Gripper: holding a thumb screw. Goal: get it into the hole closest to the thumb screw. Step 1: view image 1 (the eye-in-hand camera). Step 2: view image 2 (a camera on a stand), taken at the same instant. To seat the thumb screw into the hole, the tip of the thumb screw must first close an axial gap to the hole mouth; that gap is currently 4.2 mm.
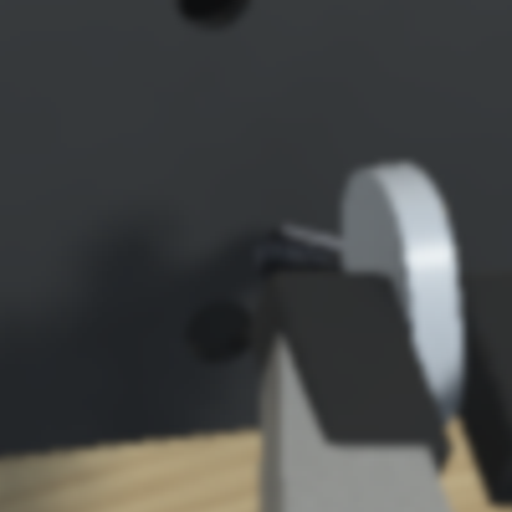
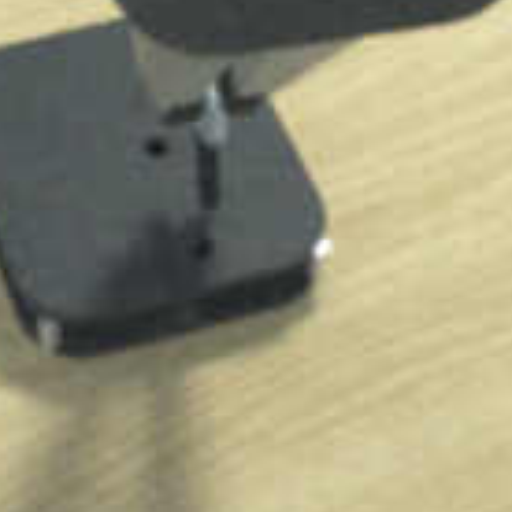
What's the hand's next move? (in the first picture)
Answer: Swing the thumb screw's tail end 16° toward the bottom of the picture, pivoting on its leading end. Move the thumb screw 4.2 mm to the left and 10.5 mm toward the bottom of the picture. Then slide it straight in.
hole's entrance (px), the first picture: (220, 332)
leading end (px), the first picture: (286, 254)
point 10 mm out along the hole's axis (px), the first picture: (248, 376)
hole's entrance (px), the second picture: (202, 246)
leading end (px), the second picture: (209, 203)
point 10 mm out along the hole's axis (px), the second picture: (204, 223)
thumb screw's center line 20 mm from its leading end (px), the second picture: (206, 141)
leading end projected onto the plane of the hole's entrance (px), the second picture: (208, 213)
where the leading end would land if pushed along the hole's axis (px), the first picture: (273, 238)
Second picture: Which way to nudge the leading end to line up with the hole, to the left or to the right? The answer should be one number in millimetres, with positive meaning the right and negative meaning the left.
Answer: -0.9
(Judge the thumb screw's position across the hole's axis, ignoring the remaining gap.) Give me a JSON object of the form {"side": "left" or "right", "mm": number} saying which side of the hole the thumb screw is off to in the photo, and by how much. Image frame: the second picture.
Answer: {"side": "right", "mm": 0.9}
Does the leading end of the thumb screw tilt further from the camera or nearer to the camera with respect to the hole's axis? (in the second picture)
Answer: nearer
